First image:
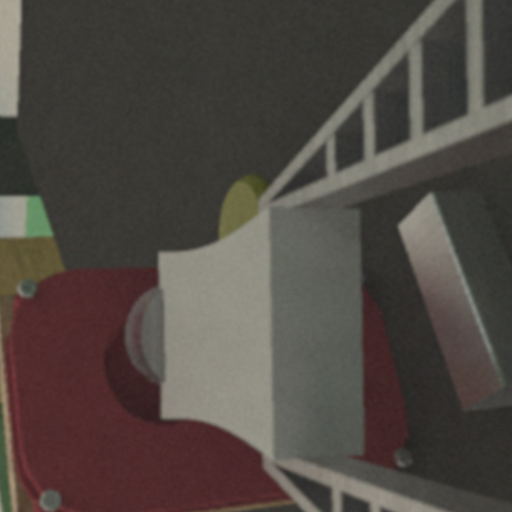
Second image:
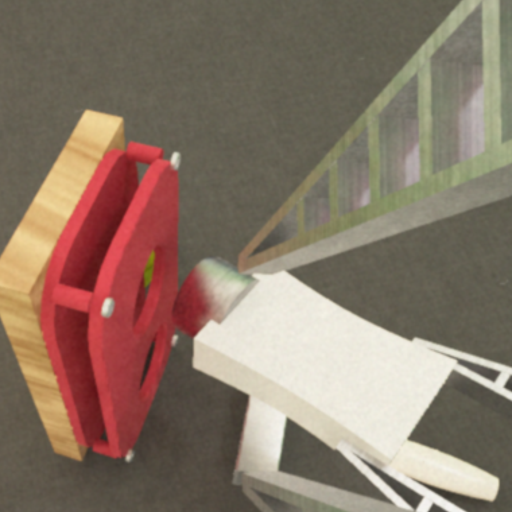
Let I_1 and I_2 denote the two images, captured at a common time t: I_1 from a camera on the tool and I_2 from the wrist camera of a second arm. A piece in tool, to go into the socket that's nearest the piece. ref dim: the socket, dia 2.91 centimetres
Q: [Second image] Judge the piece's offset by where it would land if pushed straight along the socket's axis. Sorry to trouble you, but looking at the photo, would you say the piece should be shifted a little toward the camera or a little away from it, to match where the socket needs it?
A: toward
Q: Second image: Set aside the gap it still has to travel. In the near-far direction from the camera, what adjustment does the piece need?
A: Move it nearer the camera.
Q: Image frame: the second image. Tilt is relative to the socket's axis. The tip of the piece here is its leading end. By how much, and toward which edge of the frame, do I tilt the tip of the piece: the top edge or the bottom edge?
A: 14° toward the bottom edge
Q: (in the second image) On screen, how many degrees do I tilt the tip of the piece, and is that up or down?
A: 14°, down
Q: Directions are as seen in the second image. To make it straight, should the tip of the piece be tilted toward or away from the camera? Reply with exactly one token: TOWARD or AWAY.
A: TOWARD
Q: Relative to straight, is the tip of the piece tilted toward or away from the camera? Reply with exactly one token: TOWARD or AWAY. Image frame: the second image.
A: AWAY
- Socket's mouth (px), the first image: (163, 367)
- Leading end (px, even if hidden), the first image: (175, 335)
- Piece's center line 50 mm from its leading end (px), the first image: (253, 333)
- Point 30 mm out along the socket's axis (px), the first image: (200, 326)
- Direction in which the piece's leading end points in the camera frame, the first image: [-0.28, 0.00, 0.96]
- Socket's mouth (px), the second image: (150, 291)
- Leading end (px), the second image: (195, 292)
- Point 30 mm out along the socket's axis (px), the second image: (243, 316)
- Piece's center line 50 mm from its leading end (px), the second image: (337, 374)
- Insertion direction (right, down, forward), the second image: [-0.95, -0.28, 0.17]
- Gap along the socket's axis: 13.5 mm
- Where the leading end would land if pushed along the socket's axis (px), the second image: (154, 281)
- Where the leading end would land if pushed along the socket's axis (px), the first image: (160, 352)
